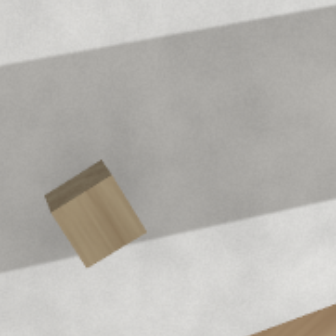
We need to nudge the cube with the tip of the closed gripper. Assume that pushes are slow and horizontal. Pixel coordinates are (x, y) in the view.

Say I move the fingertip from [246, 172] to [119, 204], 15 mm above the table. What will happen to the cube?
It slides along with almost no turn.

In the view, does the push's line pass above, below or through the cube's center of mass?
Through it

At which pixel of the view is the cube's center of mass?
[94, 213]

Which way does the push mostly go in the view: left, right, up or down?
left
